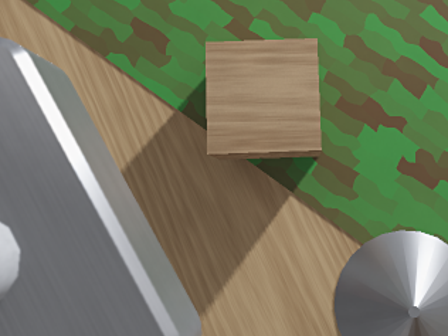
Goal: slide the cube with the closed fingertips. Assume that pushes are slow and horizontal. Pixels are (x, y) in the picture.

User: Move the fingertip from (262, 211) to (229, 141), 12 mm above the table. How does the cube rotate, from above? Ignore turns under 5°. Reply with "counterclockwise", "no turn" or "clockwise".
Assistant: clockwise
